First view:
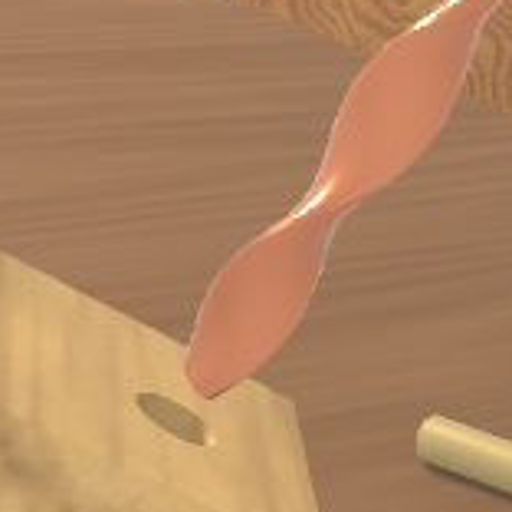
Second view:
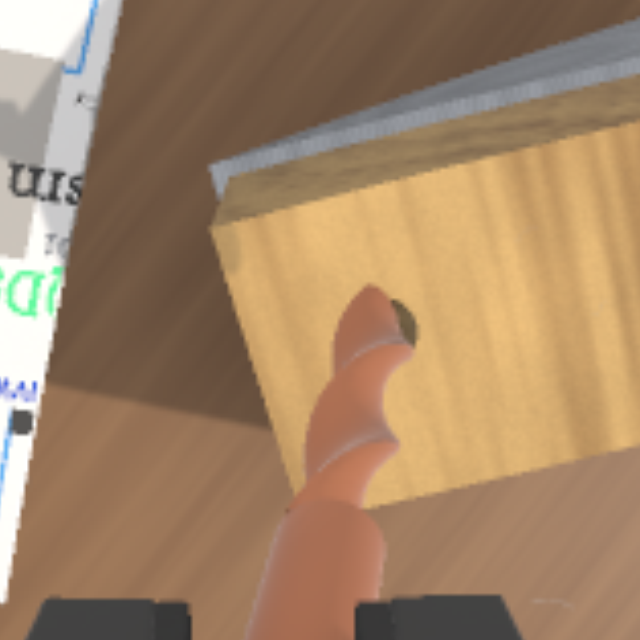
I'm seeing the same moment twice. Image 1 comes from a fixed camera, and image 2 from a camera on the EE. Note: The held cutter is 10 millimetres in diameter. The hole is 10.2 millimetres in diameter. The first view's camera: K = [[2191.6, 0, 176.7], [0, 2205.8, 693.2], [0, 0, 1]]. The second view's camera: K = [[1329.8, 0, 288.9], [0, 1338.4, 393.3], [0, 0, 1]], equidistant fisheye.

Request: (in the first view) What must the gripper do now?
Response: Swing the held cutter's tail end 5 degrees to the left, pivoting on its leading end. Move the held cutter 0.0045 m further from the camera. Then slide it straight in.

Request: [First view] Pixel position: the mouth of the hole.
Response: (176, 419)

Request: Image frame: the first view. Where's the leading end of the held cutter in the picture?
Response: (200, 378)

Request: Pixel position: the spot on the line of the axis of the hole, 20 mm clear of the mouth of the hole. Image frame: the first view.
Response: (266, 265)

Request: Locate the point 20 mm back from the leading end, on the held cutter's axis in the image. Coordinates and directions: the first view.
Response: (308, 227)

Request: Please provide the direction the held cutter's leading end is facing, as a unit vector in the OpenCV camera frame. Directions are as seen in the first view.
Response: [-0.56, 0.72, 0.41]

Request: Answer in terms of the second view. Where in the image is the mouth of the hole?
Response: (379, 332)

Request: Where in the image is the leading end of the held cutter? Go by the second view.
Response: (379, 319)

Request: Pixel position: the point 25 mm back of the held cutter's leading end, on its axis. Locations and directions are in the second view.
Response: (361, 402)

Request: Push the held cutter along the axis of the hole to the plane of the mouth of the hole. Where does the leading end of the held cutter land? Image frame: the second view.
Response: (379, 300)

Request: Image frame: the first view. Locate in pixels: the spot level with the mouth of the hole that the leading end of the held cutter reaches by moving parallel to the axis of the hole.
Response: (169, 430)

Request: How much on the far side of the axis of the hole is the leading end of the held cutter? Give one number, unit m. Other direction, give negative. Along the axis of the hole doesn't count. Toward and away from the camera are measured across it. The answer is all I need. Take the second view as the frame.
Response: -0.0045

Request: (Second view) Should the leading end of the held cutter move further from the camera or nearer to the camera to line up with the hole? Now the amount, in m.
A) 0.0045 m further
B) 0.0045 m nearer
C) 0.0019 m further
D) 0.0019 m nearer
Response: A
